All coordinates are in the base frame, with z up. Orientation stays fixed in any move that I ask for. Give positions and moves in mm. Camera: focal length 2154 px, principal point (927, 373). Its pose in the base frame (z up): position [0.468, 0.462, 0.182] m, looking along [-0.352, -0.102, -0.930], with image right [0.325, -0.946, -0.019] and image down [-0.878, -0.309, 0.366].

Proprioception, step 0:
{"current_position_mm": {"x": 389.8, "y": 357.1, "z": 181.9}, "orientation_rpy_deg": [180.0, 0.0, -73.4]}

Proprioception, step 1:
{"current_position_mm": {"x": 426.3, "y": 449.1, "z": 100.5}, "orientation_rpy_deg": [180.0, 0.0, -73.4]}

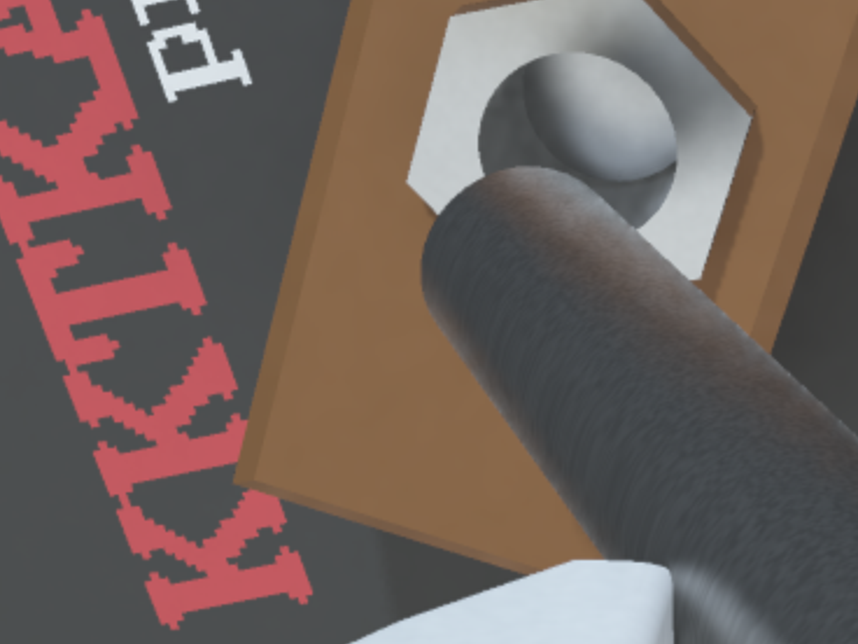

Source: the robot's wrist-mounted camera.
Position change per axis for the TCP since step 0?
{"x": 36.5, "y": 92.0, "z": -81.4}
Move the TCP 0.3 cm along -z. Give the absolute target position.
{"x": 426.3, "y": 449.1, "z": 97.5}
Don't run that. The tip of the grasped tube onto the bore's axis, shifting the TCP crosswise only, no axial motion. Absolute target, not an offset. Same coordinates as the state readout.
{"x": 427.9, "y": 449.7, "z": 100.5}
